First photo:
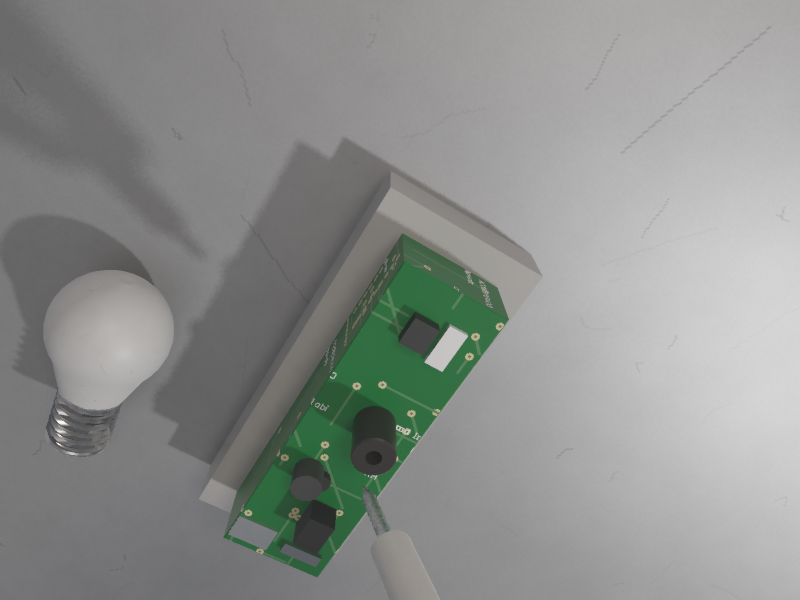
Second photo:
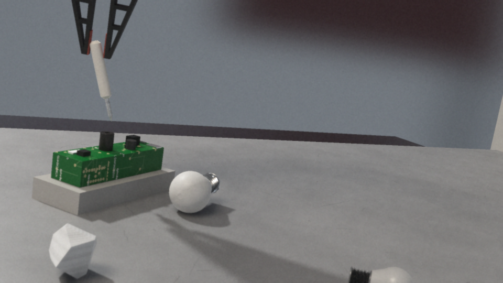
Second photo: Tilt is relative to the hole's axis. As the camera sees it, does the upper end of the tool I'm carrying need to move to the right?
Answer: Yes
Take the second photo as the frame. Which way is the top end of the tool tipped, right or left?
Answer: It's tipped left.
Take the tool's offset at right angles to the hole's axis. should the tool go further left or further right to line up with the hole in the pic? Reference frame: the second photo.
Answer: further left
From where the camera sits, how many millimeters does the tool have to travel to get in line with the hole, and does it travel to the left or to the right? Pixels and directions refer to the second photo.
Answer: 2 mm, to the left
